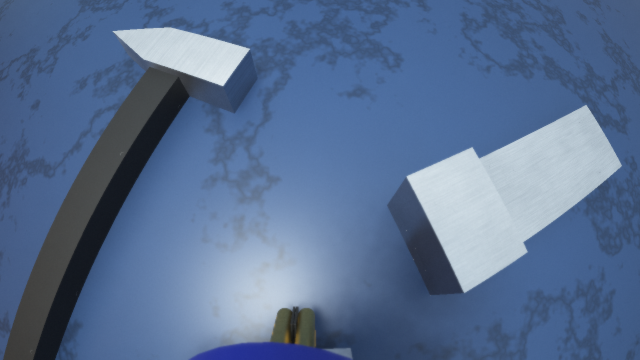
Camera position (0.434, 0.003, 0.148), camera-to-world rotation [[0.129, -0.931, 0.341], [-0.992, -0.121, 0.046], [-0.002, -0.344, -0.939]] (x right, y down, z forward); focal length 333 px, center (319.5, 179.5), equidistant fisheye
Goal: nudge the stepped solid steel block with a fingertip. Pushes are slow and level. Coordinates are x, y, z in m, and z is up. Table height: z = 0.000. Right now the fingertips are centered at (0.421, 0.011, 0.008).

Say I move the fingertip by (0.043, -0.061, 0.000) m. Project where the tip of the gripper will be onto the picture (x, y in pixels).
(447, 238)

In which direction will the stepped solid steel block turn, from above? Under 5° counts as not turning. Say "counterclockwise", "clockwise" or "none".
none
